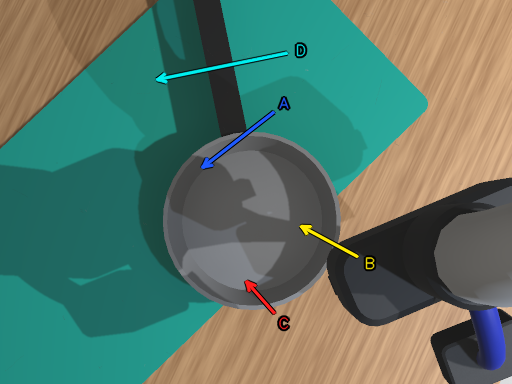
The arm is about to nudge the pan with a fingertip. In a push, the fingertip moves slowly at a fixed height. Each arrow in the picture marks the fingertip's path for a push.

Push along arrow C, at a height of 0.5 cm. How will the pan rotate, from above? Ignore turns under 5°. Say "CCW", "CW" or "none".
CW
